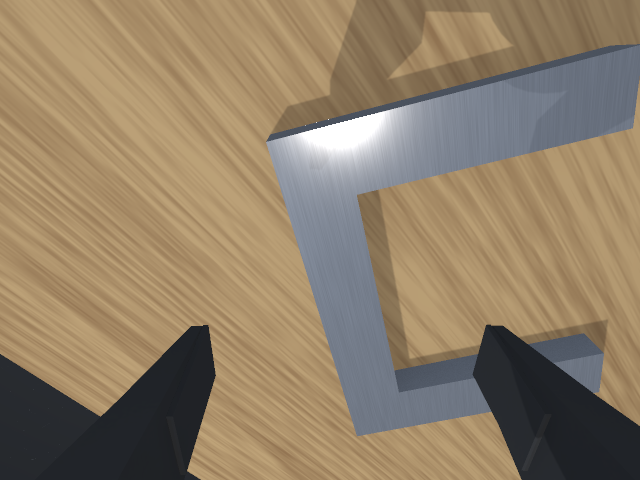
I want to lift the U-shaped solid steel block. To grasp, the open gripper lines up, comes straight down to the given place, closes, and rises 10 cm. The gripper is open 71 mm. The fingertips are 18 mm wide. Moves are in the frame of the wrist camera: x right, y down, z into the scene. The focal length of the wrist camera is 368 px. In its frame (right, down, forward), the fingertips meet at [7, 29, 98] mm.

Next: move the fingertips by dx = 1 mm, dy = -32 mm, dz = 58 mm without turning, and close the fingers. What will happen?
It swings in the fingers, since they grip too far from its center of mass.
